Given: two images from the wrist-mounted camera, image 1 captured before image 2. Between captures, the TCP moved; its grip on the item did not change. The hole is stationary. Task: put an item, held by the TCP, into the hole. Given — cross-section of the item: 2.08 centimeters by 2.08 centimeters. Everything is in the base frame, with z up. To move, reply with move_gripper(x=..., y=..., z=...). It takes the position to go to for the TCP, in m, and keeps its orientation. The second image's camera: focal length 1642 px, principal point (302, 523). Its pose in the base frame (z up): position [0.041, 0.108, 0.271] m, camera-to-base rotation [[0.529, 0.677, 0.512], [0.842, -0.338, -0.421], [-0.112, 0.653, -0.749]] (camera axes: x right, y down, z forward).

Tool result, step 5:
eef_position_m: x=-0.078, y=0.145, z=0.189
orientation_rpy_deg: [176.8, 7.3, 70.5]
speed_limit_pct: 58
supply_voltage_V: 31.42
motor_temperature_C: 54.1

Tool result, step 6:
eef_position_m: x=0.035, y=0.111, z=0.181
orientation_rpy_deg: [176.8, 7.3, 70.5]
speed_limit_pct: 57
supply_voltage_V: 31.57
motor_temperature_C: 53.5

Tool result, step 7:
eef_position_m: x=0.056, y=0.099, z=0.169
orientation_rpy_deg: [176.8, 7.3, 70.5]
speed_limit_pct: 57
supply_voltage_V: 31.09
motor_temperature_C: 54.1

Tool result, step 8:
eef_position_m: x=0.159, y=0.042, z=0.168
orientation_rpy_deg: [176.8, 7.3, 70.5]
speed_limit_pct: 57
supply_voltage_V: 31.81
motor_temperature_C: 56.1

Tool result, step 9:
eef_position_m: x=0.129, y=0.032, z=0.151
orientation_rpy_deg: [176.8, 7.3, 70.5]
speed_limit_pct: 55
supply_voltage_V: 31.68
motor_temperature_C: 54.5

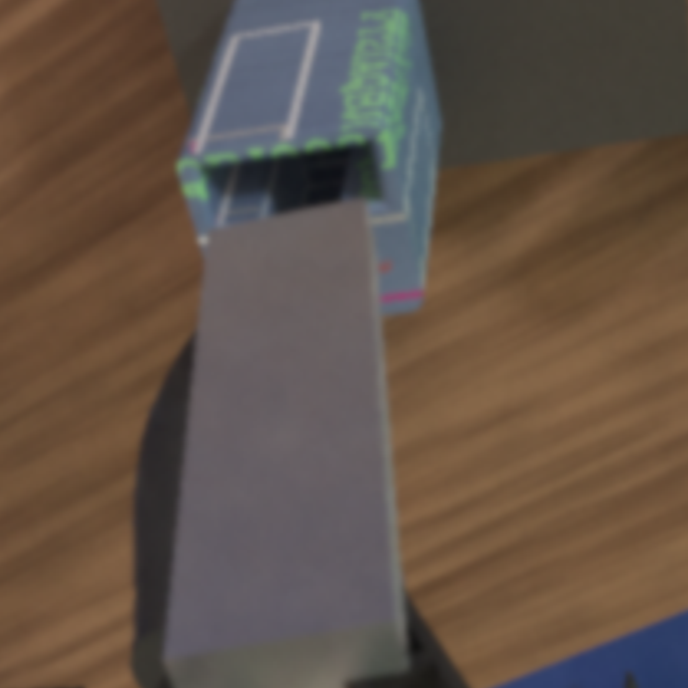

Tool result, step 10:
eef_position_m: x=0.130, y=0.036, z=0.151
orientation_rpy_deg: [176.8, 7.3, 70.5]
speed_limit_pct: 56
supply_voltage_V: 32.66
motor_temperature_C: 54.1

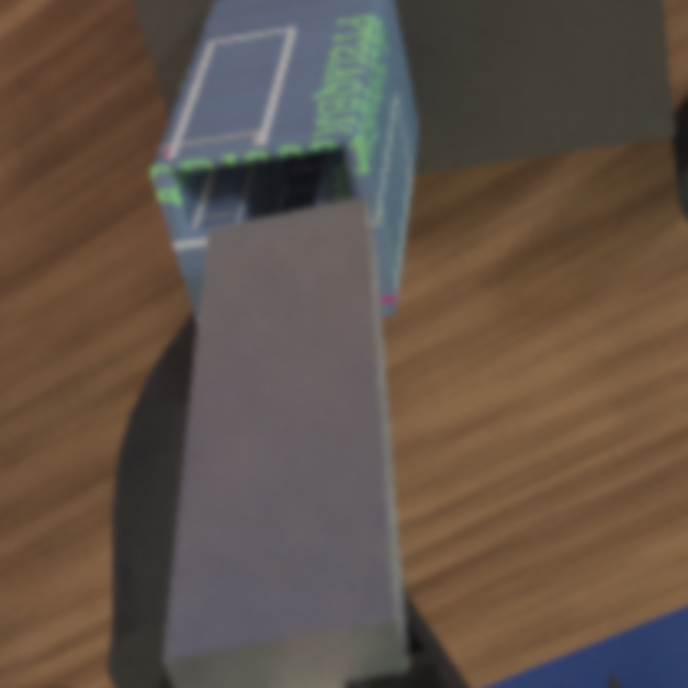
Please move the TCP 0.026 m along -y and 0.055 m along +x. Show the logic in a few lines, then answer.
Now at x=0.130, y=0.036, z=0.151
Move by x=0.055, y=-0.026, z=0.000
x: 0.130 + 0.055 = 0.185
y: 0.036 - 0.026 = 0.010
z: 0.151 + 0.000 = 0.151
So: move_gripper(x=0.185, y=0.010, z=0.151)
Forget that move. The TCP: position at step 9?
x=0.129, y=0.032, z=0.151
